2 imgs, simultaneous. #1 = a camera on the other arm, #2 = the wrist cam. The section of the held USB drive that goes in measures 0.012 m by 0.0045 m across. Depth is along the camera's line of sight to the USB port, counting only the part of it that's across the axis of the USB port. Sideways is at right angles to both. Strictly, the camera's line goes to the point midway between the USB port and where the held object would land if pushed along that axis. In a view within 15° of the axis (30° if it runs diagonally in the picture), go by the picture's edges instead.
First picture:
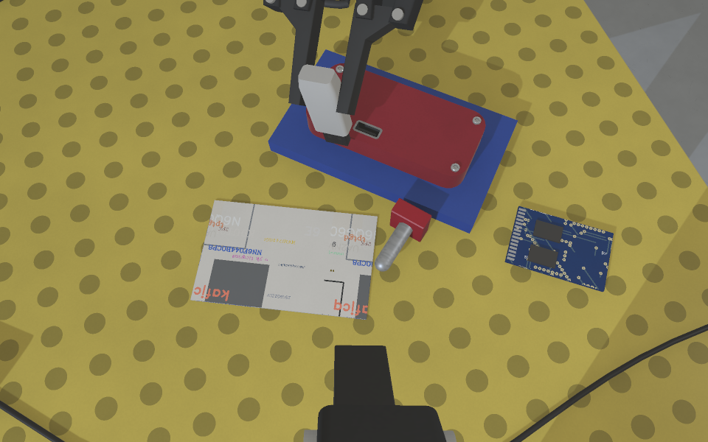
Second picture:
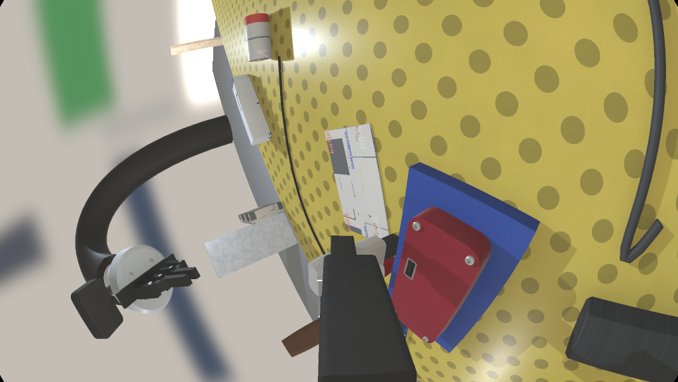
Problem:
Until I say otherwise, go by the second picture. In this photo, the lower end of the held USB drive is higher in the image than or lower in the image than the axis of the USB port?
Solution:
higher
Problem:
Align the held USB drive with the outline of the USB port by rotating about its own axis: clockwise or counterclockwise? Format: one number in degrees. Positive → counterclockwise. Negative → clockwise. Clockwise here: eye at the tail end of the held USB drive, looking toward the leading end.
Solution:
-6.5
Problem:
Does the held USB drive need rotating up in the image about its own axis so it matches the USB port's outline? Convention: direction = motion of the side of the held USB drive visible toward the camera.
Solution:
no
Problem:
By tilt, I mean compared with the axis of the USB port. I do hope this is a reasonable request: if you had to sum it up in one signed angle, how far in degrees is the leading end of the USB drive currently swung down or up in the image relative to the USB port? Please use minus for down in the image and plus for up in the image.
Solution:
-5.5°
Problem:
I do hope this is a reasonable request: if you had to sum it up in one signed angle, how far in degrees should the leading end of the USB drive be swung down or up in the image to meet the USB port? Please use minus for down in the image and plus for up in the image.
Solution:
+5.5°
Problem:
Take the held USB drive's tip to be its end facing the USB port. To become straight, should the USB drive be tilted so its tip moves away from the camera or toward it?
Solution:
It should be tilted so its tip moves toward the camera.
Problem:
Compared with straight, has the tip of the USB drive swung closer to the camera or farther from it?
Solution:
farther
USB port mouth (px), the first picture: (367, 129)
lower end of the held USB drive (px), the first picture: (338, 140)
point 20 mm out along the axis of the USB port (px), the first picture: (368, 106)
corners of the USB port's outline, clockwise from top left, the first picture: (358, 121), (380, 130), (376, 137), (354, 128)
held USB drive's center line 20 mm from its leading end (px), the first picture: (330, 116)
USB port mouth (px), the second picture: (410, 269)
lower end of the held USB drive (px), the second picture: (394, 244)
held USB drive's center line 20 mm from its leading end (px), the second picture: (366, 257)
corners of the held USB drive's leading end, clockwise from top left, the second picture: (393, 232), (399, 236), (396, 255), (390, 251)
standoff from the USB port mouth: 1 mm
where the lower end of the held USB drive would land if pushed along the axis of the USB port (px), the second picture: (395, 243)
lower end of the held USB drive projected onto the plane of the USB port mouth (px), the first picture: (338, 141)
